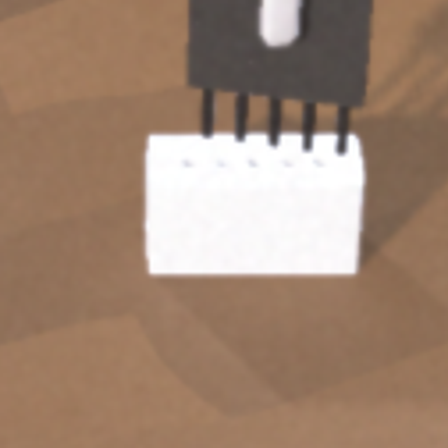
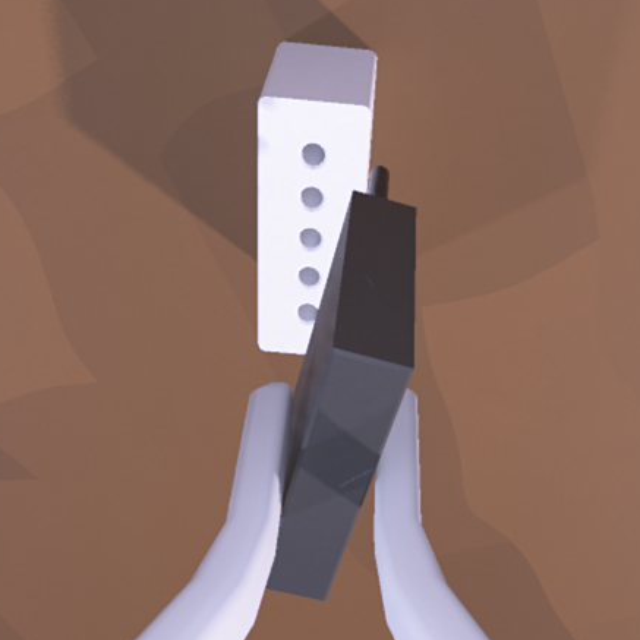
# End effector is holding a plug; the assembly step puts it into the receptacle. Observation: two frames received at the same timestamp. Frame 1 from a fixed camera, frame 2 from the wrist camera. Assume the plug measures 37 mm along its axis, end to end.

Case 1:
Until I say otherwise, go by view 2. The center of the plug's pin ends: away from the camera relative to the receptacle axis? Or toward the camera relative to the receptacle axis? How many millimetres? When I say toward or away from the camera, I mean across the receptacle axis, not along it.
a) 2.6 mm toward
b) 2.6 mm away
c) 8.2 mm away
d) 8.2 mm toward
a
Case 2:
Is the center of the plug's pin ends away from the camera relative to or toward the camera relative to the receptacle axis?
Toward
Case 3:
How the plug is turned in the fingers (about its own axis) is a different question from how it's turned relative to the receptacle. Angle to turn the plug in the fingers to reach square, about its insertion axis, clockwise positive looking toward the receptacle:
-17°
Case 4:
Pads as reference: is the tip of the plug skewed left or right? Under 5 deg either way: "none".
none
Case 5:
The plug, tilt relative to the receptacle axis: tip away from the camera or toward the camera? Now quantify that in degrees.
0 deg
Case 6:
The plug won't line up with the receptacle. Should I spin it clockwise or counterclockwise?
Spin it 12° counterclockwise.
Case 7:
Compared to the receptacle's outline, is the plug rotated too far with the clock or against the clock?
with
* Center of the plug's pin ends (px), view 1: (273, 144)
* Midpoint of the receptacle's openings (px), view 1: (255, 160)
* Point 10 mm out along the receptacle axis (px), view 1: (257, 110)
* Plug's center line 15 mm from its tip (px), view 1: (277, 66)
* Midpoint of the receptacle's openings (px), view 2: (309, 239)
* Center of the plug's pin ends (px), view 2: (354, 259)
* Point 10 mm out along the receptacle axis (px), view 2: (301, 283)
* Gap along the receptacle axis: 7.7 mm
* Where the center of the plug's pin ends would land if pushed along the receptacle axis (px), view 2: (357, 226)
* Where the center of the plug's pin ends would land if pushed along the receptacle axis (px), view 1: (271, 183)
